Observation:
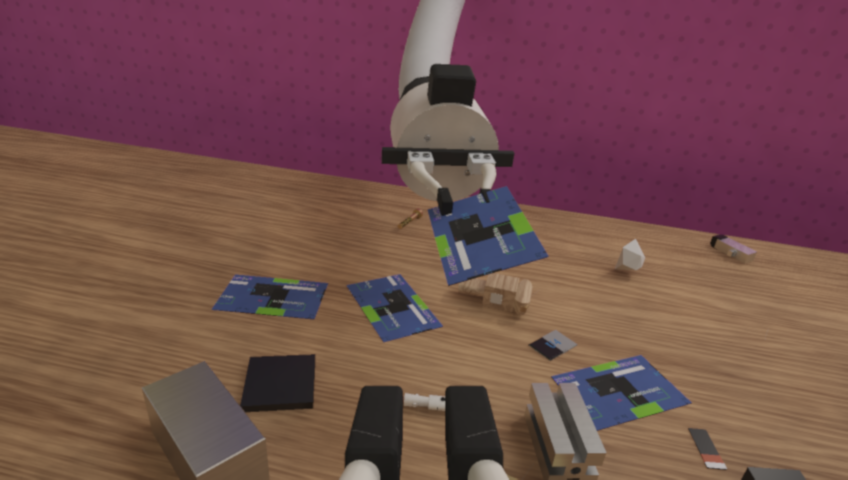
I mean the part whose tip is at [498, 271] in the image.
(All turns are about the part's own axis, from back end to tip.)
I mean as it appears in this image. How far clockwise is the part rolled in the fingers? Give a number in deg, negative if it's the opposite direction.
-19
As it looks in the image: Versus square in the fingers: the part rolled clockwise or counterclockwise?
Counterclockwise
